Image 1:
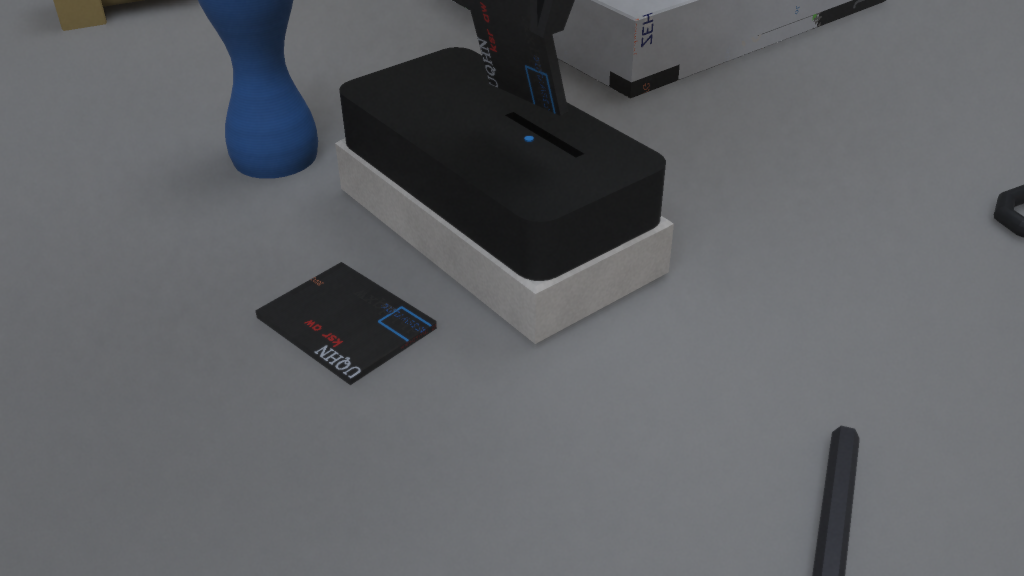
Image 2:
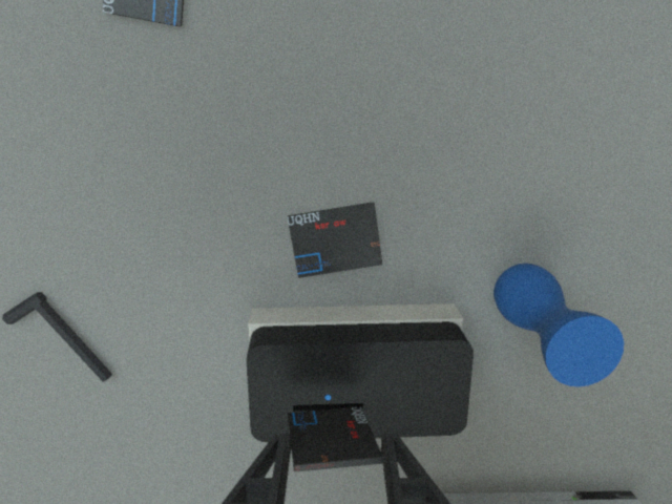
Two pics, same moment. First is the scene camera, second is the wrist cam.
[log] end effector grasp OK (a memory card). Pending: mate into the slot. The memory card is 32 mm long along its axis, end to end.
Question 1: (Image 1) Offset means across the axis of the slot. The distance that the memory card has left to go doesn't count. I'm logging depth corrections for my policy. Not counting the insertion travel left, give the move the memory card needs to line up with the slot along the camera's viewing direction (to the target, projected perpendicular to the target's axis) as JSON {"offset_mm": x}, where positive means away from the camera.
{"offset_mm": 4.9}

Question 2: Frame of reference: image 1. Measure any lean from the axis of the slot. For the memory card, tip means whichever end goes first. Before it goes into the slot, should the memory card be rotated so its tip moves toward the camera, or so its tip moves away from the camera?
It should be rotated so its tip moves toward the camera.

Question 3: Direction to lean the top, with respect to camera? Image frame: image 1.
Away from the camera.

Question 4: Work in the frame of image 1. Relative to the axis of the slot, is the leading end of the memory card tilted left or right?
right

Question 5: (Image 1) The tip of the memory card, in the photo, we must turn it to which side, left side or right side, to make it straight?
left
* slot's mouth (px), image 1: (543, 133)
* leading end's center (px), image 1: (527, 97)
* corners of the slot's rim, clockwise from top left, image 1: (504, 115), (513, 111), (584, 153), (575, 157)
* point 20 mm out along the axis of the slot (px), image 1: (544, 49)
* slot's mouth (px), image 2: (328, 407)
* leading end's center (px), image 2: (324, 412)
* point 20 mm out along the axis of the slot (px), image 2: (330, 445)
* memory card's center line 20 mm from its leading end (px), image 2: (332, 442)
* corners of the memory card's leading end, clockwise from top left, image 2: (287, 412), (360, 406), (361, 412), (287, 418)
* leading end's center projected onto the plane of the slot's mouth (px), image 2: (323, 392)
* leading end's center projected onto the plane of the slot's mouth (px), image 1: (527, 145)
